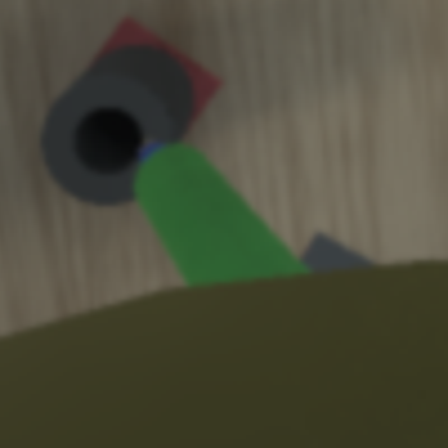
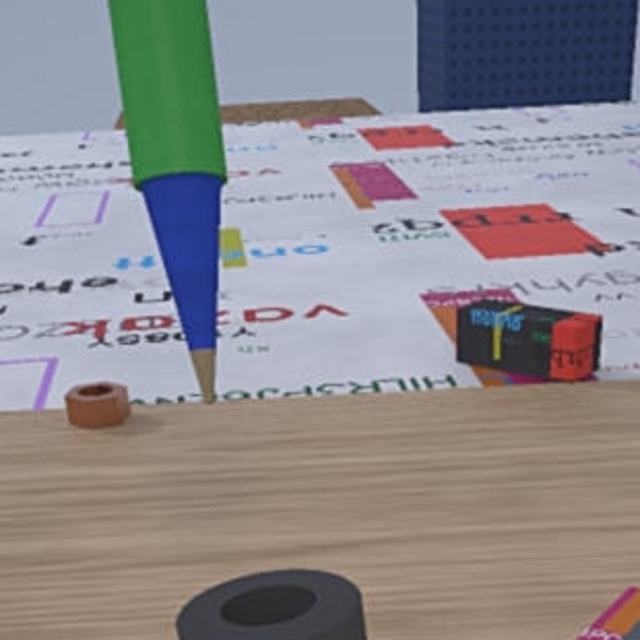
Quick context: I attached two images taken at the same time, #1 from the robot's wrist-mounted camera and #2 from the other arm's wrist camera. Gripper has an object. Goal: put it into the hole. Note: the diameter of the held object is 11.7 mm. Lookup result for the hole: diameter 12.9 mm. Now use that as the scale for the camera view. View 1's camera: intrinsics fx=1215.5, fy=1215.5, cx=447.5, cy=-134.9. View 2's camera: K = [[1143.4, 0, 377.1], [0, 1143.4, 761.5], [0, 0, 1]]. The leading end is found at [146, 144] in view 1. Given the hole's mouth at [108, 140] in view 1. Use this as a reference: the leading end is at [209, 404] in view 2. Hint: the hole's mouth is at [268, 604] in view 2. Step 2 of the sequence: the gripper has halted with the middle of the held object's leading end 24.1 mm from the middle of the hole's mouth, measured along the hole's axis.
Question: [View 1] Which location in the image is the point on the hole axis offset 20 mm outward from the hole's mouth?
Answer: [87, 169]

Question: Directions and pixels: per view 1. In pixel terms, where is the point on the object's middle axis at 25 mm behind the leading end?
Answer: [173, 181]

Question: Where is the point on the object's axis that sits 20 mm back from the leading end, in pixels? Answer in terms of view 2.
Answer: [188, 237]

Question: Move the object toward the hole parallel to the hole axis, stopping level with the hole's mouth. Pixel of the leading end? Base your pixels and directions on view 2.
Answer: [242, 577]

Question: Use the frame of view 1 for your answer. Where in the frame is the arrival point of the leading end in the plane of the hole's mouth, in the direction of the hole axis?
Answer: [164, 112]

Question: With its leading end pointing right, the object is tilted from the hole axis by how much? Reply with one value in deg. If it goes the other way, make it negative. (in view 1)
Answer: -17

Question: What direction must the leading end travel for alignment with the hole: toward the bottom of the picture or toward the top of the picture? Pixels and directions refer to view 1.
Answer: Down

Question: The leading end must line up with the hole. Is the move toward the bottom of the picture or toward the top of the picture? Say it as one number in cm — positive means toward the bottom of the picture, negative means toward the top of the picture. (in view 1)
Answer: 0.50

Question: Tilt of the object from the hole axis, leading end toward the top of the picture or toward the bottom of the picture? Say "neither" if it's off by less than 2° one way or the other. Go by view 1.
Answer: neither

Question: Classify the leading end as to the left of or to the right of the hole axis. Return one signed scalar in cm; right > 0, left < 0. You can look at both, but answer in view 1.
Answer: 1.03
